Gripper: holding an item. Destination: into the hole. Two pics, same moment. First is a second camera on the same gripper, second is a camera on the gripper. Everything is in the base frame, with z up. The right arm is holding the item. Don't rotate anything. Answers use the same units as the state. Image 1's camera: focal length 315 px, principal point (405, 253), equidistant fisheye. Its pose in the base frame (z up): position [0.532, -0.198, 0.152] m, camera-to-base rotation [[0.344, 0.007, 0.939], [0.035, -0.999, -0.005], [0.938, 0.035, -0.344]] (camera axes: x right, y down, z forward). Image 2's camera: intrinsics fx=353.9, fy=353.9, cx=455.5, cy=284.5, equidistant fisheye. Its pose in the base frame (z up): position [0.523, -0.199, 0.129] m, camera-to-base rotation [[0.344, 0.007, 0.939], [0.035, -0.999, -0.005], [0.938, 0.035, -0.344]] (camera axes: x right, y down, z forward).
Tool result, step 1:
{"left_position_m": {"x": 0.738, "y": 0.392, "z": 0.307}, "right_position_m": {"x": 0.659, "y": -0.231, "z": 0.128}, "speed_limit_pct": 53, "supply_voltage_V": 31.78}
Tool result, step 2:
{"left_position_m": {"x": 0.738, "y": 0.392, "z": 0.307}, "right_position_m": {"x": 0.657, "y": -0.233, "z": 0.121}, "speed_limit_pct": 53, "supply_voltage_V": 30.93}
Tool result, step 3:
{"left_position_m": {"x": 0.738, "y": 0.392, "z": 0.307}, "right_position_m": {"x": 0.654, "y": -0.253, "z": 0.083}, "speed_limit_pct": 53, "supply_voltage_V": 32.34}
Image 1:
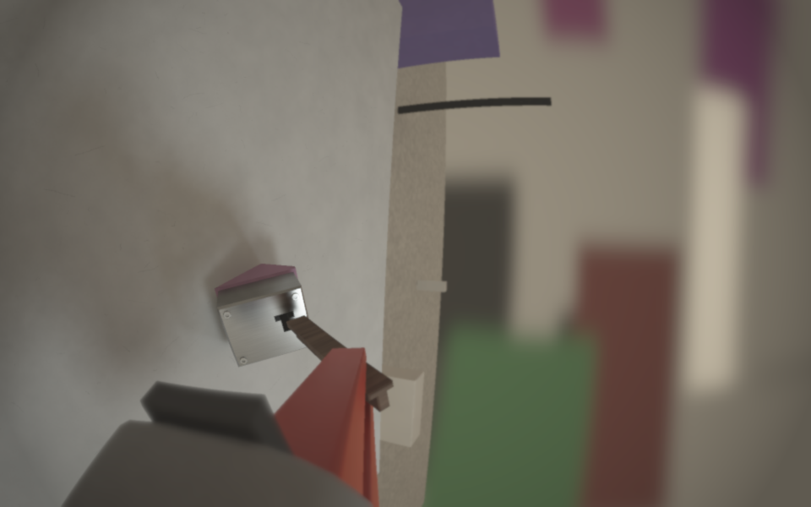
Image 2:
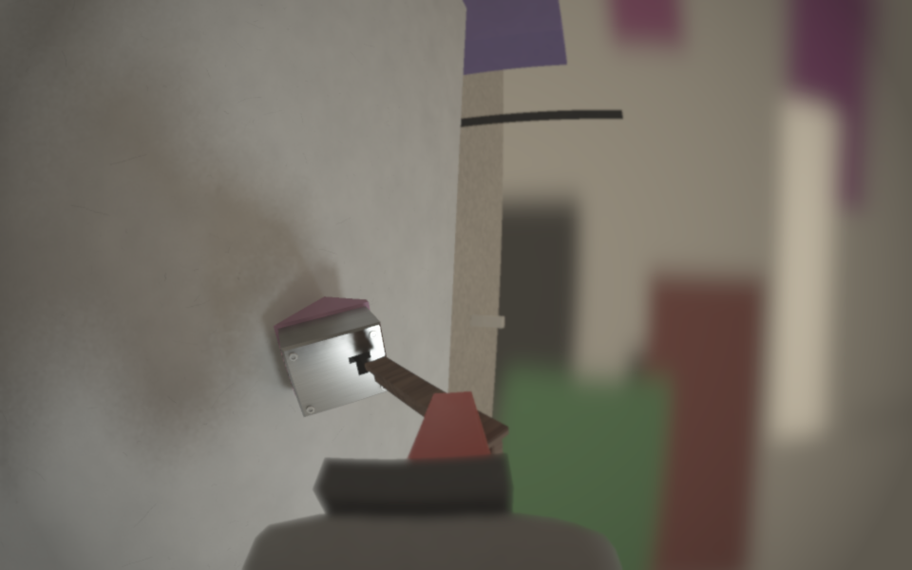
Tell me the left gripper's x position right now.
0.738 m
